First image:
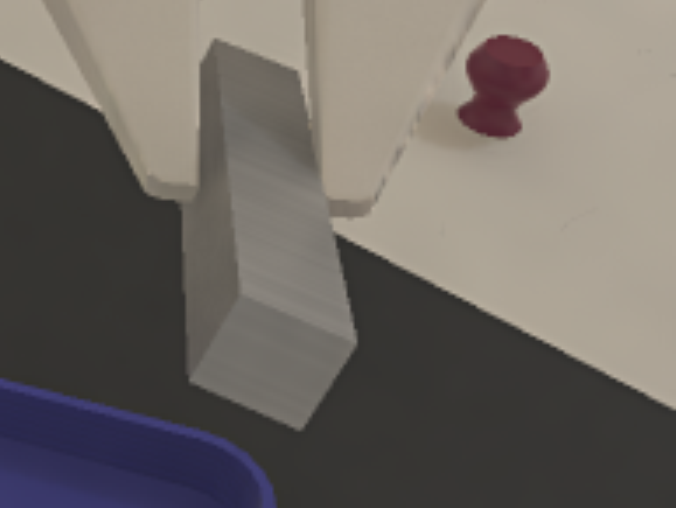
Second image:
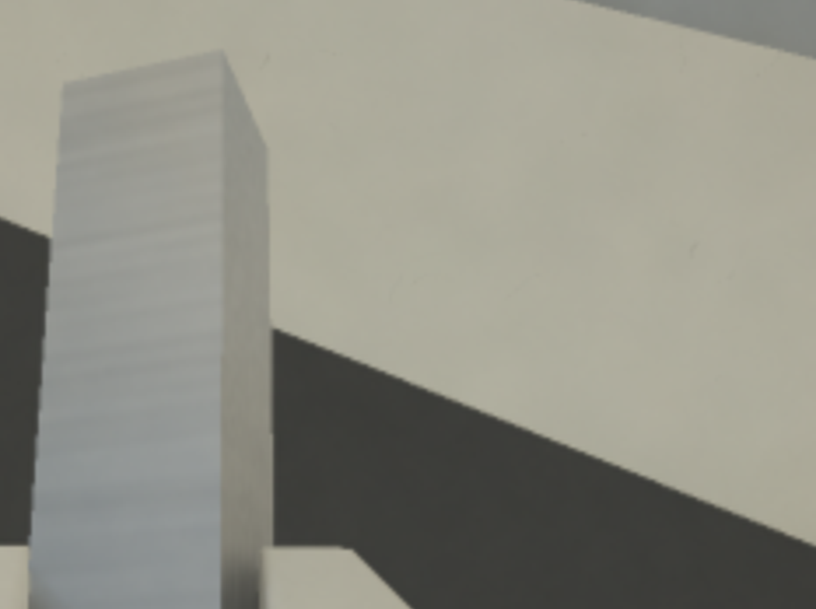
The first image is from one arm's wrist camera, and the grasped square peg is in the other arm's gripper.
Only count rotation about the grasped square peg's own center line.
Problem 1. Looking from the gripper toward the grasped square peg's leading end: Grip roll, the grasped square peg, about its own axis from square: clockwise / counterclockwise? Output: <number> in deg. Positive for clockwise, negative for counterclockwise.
-20

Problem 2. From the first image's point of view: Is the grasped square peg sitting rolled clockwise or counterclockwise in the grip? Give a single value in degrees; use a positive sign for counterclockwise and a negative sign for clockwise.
-20
